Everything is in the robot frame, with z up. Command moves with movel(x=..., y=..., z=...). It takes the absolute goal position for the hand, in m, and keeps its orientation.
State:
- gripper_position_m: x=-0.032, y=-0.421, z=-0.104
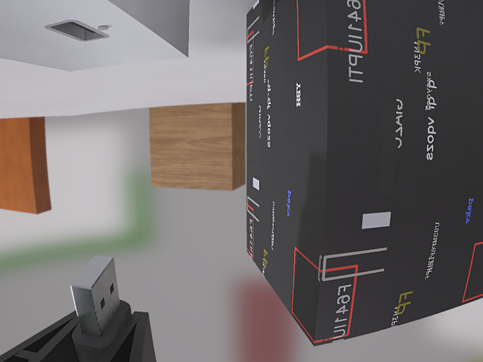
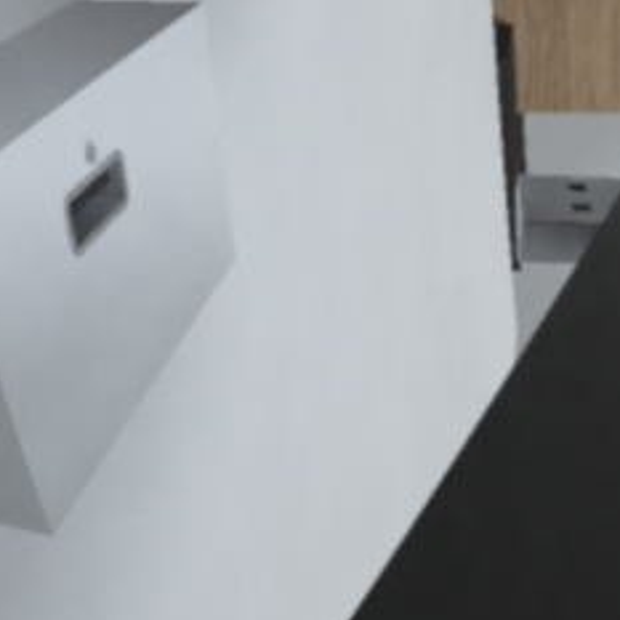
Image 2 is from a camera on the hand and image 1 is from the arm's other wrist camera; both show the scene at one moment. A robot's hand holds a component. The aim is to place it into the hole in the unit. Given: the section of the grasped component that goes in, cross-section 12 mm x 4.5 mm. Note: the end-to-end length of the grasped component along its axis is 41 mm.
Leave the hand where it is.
movel(x=-0.032, y=-0.421, z=-0.104)
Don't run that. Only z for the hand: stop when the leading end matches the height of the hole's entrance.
movel(x=-0.032, y=-0.421, z=-0.149)
